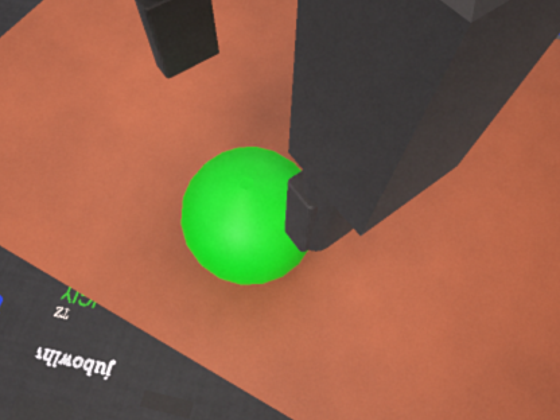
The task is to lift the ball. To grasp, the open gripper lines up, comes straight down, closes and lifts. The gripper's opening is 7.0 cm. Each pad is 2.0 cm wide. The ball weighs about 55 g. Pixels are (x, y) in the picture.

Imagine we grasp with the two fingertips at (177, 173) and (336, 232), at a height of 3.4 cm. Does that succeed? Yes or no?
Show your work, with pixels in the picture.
Way in: clear.
The fingers overlap it by 2.2 cm from their tips.
Width at the pads: 5.4 cm
Once gripped, the pads press on it about 10° from head-on.
Weight: about 55 g
Center of mass: (250, 214), 0.4 cm horizontally from the middle of where it's gripped
The pads can hold that.
Answer: Yes
